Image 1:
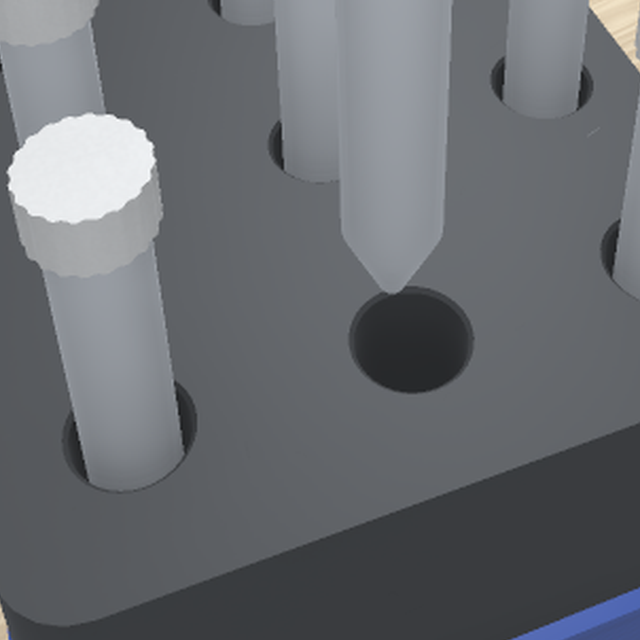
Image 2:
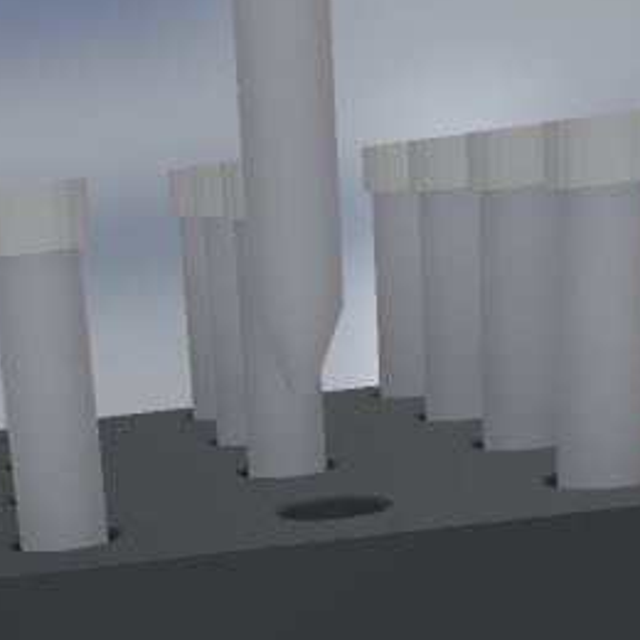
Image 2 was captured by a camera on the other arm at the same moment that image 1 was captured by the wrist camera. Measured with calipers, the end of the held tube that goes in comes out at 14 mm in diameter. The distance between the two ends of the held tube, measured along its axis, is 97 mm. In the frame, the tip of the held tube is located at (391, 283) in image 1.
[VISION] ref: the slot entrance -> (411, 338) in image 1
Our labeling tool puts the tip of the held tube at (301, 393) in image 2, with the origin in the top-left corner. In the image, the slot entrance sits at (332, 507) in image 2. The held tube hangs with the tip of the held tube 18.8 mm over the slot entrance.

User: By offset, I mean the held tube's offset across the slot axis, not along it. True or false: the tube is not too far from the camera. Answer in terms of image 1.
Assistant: True

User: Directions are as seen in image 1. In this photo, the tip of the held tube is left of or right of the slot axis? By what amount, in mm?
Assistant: 3 mm left

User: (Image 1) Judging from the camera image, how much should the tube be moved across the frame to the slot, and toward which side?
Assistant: 3 mm toward the right
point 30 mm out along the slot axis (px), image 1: (413, 203)
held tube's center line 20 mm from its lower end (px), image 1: (392, 185)
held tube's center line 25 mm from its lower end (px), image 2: (292, 224)
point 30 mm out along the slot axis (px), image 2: (323, 314)
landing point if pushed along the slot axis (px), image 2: (308, 514)
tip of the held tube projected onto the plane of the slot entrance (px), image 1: (391, 364)

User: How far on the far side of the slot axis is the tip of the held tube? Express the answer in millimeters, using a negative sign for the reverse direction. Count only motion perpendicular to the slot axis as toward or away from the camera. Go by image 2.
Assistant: -4
